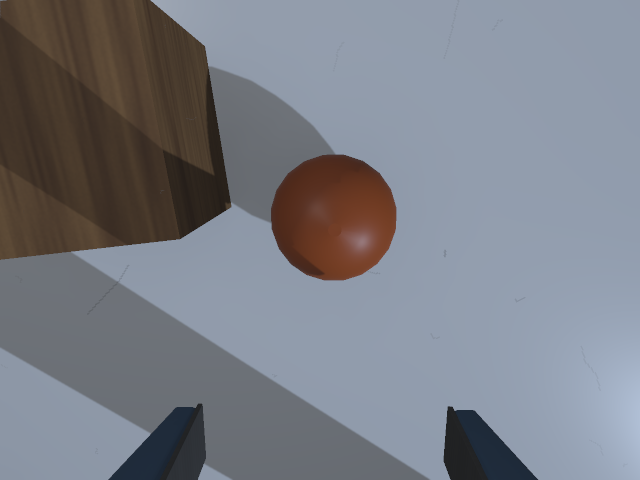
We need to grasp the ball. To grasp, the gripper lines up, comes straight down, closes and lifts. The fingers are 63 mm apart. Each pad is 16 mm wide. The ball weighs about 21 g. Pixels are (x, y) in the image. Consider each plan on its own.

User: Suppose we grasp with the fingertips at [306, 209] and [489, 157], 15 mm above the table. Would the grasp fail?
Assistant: Yes

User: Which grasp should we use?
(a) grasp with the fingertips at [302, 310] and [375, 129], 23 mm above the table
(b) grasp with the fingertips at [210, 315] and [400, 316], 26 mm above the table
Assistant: (a)
